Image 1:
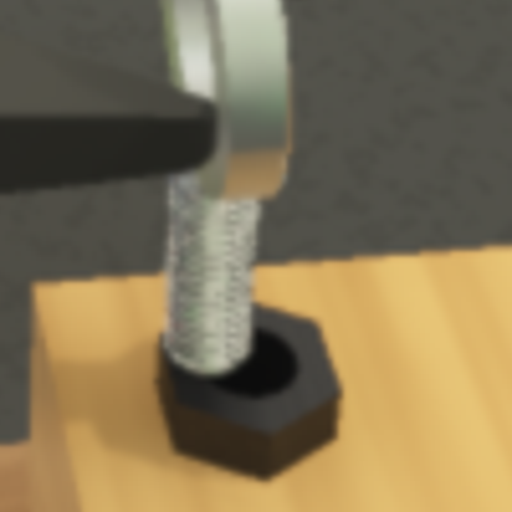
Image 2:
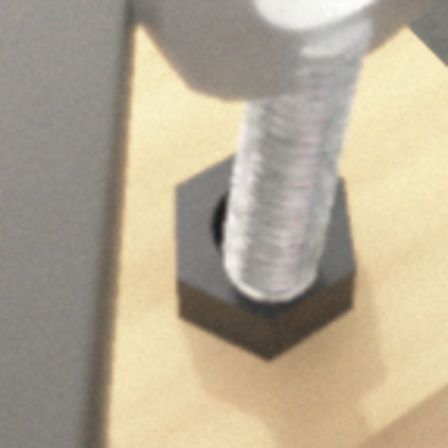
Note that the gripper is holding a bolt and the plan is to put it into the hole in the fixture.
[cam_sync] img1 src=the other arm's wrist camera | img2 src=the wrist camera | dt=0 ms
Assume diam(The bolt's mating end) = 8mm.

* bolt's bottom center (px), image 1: (207, 341)
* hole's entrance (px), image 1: (249, 361)
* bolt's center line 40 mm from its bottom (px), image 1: (220, 26)
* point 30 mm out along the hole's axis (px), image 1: (274, 113)
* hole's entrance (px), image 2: (263, 225)
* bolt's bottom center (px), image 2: (270, 258)
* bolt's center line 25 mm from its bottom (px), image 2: (306, 63)
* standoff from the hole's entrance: 1.3 mm
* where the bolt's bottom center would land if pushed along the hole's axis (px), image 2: (269, 267)
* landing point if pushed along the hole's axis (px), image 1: (206, 351)

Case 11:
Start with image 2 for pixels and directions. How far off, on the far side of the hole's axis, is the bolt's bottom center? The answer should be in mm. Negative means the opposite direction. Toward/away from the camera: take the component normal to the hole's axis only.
-4.0

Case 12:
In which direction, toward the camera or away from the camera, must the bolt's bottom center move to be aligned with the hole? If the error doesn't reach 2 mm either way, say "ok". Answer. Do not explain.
away

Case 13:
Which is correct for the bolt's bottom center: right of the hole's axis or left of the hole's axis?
right

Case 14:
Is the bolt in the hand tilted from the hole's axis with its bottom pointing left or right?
left

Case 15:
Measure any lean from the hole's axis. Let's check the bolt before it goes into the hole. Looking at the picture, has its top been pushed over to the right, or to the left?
Right

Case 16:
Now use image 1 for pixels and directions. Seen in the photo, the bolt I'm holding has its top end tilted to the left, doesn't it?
Yes
